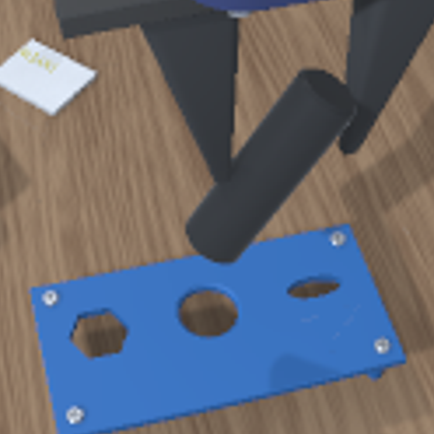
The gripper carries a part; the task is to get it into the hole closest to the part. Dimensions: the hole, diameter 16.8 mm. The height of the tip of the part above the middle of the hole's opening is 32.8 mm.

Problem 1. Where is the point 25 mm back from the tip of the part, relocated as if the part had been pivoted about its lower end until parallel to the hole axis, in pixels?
[212, 180]
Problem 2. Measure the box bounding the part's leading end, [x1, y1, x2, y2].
[186, 221, 234, 263]
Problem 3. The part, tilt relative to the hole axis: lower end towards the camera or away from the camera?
towards
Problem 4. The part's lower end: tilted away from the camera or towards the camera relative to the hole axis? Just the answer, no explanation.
towards
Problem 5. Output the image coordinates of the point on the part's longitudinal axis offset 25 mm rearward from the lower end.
[262, 175]
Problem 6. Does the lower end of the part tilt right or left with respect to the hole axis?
left
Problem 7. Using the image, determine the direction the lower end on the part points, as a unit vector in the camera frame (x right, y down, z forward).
[-0.52, 0.69, 0.51]
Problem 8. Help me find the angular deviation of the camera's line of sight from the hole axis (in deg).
32.1
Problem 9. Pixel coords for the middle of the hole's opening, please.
[208, 309]
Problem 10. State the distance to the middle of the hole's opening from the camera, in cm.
28.5 cm
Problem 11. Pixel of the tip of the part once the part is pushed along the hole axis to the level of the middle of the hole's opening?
[208, 310]
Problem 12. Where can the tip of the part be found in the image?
[210, 242]
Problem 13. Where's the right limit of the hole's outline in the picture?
[238, 310]
